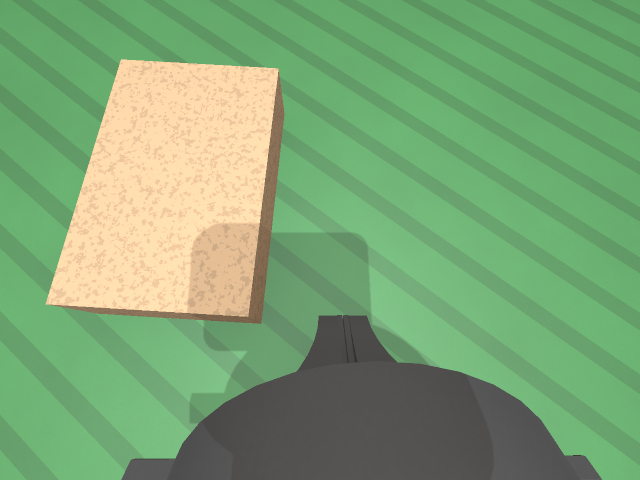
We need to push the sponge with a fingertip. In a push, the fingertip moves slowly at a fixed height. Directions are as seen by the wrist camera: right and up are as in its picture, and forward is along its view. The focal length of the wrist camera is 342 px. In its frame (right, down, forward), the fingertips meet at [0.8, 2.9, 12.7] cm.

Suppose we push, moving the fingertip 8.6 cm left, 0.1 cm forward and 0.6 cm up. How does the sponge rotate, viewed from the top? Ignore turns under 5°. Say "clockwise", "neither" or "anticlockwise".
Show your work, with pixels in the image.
The push goes from [342, 319] to [111, 302].
In the image, it goes mostly left.
The center of mass is at [189, 189].
The push's line passes below the center of mass.
Pushing left, below the center of mass, turns it clockwise.
Answer: clockwise
